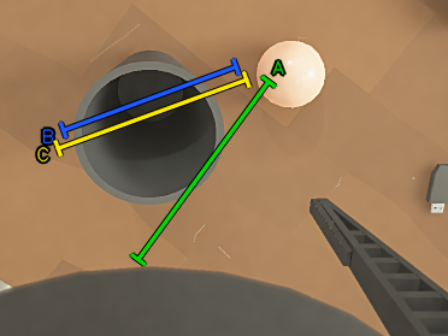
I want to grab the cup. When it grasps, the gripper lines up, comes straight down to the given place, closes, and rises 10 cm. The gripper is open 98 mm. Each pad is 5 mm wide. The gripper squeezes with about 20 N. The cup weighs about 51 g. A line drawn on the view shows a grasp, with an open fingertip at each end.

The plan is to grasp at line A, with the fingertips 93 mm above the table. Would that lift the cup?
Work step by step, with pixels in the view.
Open fingertips: (138, 259) and (268, 81)
Way in: clear.
Between the pads: nothing. They close 4 mm short of it.
Answer: No
